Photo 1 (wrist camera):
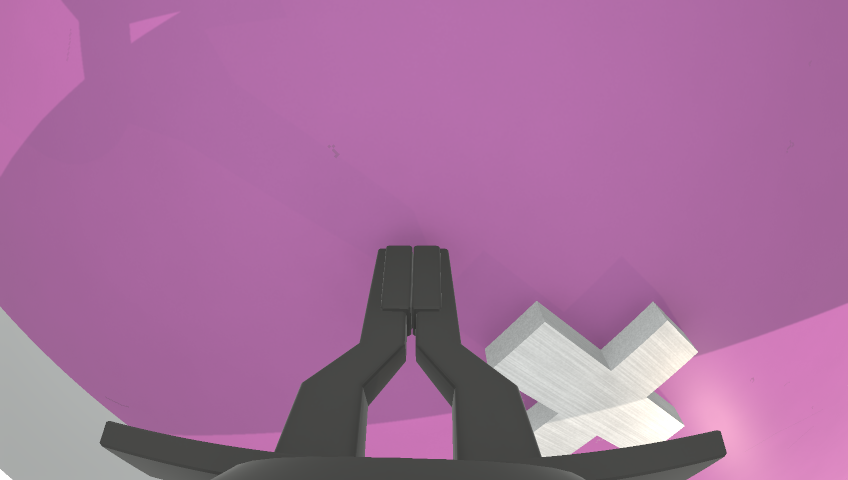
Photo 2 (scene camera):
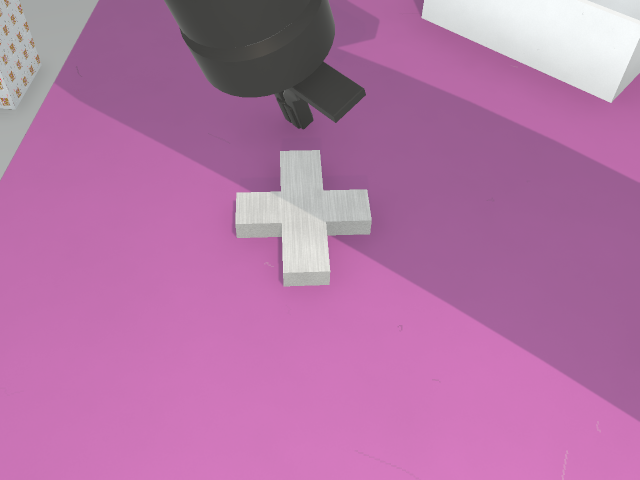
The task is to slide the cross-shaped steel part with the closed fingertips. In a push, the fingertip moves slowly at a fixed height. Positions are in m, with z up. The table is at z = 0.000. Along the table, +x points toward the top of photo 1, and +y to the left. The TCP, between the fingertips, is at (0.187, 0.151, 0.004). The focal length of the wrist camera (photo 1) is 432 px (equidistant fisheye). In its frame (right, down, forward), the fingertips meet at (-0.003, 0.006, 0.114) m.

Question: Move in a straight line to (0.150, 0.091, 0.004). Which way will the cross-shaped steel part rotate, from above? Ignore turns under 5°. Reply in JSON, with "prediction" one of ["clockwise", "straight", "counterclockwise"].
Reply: {"prediction": "clockwise"}
